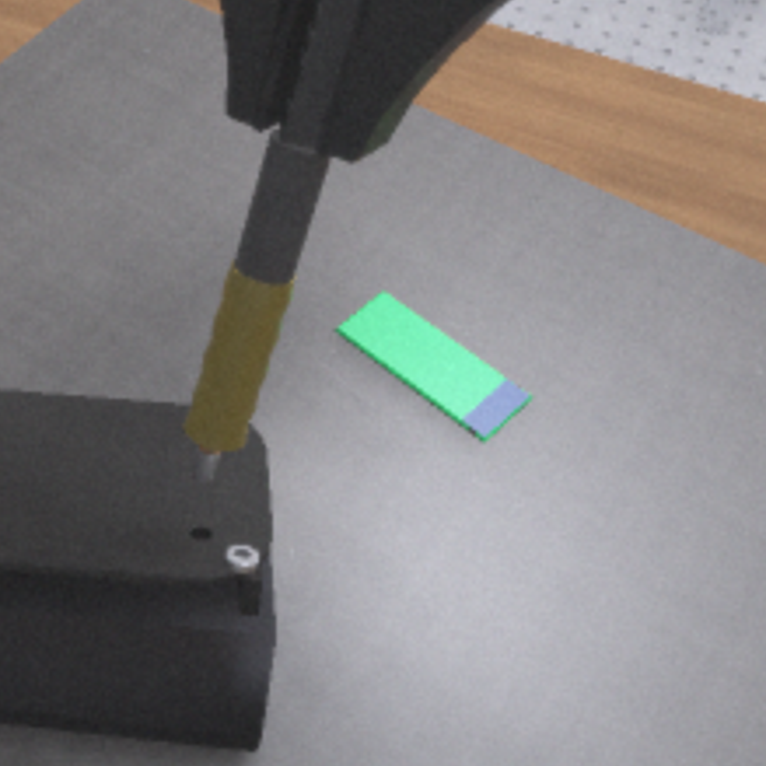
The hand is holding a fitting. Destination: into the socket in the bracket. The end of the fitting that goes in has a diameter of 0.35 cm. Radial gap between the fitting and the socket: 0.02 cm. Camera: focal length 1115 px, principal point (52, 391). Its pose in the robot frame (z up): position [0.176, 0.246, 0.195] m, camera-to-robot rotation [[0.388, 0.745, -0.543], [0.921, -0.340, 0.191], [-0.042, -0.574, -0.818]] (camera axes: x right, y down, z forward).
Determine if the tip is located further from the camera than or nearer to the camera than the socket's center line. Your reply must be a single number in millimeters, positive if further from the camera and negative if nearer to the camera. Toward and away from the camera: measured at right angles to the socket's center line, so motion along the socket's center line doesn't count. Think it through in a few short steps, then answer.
Tip at (201, 477), socket at (200, 533)
Gap along the axis ≈ 11.9 mm
Pushed straight in, it lands at (195, 538)
Its miss has a component of 6.2 px nearer to the camera
Scale that way ≈ 3.47 px/mm
Offset = 6.2 / 3.47 = 1.8 mm
Final answer: -1.8
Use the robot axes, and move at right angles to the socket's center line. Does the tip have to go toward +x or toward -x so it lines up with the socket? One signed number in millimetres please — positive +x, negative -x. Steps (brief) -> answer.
Move to the right ≈ 0.7 mm, along [0.53, 0.85, 0.02]
Move further from the camera ≈ 1.8 mm, along [-0.75, 0.48, -0.46]
x: 0.7 × 0.53 + 1.8 × -0.75 = -1.0 mm
Final answer: -1.0
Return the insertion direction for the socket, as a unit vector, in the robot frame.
[0.40, -0.23, -0.89]
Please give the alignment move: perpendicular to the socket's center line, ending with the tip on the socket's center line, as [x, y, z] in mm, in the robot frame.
[-1.0, 1.5, -0.8]
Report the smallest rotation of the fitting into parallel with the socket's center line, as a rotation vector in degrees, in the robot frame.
[5, -8, 4]
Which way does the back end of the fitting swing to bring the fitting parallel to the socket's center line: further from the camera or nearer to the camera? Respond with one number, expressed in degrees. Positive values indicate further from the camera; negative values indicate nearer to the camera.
4
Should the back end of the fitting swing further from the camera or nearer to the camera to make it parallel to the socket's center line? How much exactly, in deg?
4° further
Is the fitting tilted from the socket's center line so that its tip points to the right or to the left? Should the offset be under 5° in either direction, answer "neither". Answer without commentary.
Left
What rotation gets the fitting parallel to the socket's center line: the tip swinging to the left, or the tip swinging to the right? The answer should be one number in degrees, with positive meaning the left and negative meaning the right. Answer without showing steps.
-9
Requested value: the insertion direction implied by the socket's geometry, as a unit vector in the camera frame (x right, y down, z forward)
[-0.02, 0.88, 0.47]
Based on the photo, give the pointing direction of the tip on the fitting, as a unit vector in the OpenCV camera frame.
[-0.16, 0.83, 0.54]
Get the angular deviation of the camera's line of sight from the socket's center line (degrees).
55
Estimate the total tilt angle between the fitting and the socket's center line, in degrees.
10
